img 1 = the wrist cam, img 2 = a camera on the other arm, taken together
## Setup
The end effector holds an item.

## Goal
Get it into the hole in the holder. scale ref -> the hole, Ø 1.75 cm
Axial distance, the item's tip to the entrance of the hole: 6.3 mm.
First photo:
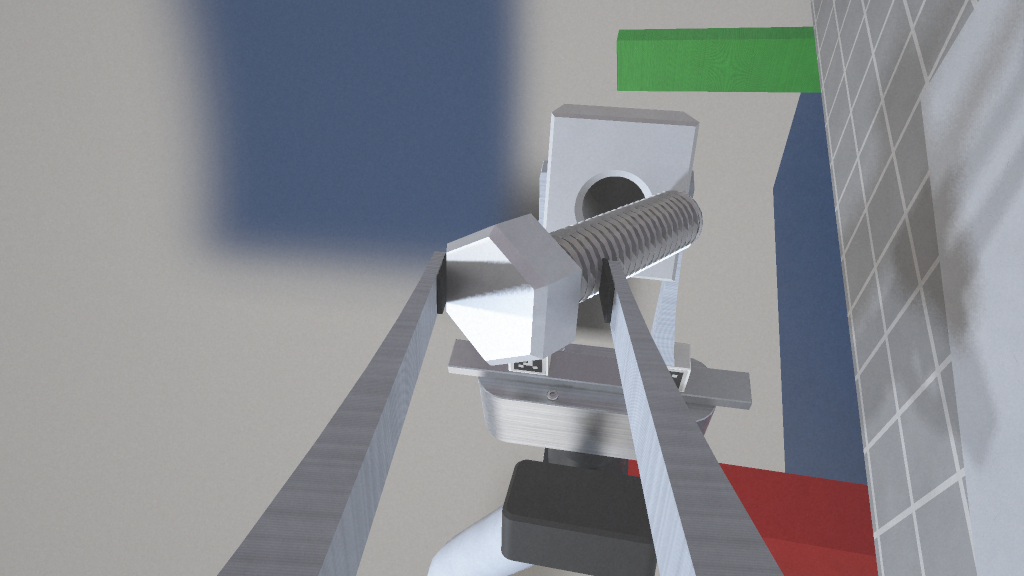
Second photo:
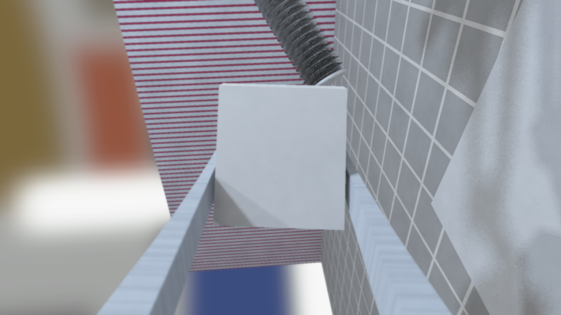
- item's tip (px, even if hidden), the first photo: (675, 219)
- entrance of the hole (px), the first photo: (614, 209)
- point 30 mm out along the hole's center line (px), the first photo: (613, 238)
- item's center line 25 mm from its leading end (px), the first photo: (622, 242)
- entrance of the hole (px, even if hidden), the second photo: (283, 99)
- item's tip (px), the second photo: (328, 83)
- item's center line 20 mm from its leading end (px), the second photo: (299, 34)
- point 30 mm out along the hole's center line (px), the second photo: (286, 17)
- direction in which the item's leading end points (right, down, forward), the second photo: [0.52, 0.86, 0.01]
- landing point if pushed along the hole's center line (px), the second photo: (328, 100)
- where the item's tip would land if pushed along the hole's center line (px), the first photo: (673, 214)
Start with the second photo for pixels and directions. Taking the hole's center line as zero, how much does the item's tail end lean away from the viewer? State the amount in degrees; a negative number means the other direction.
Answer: -7
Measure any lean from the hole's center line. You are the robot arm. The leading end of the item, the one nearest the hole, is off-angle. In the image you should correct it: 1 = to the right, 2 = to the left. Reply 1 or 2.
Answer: 2
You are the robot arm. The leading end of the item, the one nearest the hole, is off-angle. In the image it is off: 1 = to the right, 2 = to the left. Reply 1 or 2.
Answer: 1
